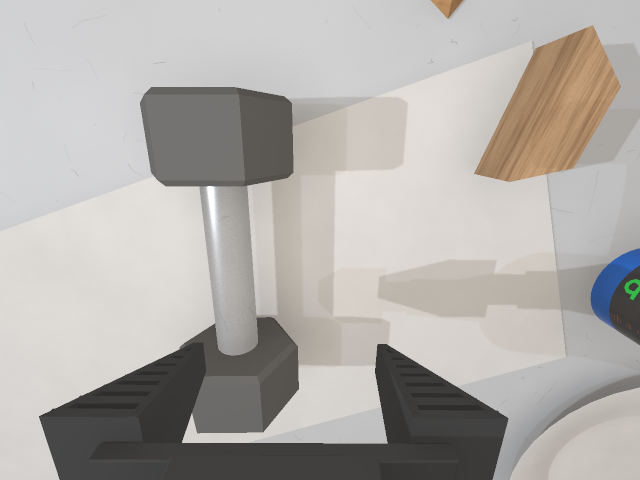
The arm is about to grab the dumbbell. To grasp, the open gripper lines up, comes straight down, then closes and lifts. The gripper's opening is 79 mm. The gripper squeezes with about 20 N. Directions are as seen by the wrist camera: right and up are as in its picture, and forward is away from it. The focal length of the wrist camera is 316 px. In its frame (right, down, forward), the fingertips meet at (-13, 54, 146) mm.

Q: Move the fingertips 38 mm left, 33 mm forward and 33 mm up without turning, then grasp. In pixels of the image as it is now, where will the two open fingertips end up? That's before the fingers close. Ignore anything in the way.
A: (159, 276) and (299, 278)

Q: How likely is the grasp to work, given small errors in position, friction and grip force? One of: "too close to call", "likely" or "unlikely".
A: too close to call

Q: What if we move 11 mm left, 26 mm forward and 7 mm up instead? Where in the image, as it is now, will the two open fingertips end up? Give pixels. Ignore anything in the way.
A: (202, 325) and (347, 326)

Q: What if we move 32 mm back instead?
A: (171, 390) and (391, 391)

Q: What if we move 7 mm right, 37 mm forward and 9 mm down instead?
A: (240, 347) and (376, 349)
